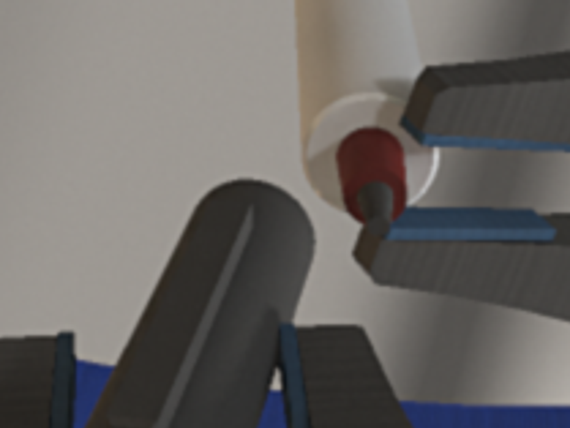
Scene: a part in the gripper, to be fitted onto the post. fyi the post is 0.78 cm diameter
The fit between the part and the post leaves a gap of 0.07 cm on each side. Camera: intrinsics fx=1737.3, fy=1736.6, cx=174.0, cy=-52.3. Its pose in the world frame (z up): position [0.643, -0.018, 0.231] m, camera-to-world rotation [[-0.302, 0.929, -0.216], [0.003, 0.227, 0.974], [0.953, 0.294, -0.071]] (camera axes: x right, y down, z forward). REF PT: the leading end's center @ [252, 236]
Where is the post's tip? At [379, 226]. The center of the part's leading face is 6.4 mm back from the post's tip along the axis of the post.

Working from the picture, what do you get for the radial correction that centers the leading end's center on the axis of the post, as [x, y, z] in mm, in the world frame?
[-2.2, 0.5, 13.2]
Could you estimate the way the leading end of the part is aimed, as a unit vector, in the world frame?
[-0.53, 0.85, 0.06]
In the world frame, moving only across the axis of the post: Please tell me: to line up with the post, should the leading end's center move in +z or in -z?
+z
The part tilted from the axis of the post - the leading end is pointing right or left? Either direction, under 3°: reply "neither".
right
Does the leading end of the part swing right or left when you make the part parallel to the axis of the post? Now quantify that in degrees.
left, 9.8°
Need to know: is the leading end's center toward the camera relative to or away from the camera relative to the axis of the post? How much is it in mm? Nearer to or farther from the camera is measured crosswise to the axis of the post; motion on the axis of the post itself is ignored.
toward, 2.9 mm
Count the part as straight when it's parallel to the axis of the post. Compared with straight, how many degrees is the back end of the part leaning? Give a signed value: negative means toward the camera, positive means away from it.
-3.2°
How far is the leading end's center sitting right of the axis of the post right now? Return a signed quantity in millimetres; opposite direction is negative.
-13.0
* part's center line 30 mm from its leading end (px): [188, 389]
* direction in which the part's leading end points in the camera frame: [0.22, -0.28, 0.93]
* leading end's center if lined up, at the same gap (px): [382, 256]
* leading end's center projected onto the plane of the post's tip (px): [252, 207]
